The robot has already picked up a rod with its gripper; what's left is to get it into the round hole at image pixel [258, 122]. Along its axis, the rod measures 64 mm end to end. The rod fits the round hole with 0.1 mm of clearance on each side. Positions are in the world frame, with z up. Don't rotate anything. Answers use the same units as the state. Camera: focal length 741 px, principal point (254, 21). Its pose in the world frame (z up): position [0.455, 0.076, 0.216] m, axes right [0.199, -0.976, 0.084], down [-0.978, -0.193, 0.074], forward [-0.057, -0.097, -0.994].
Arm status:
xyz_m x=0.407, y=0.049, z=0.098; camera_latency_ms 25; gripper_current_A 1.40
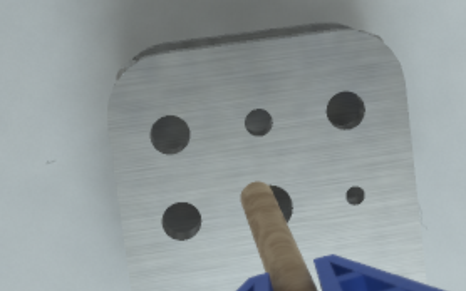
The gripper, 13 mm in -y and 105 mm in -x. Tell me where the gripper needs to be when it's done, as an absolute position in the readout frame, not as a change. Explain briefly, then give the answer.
Now at x=0.407, y=0.049, z=0.098
Move by x=-0.105, y=-0.013, z=0.000
x: 0.407 - 0.105 = 0.302
y: 0.049 - 0.013 = 0.036
z: 0.098 + 0.000 = 0.098
=> x=0.302, y=0.036, z=0.098
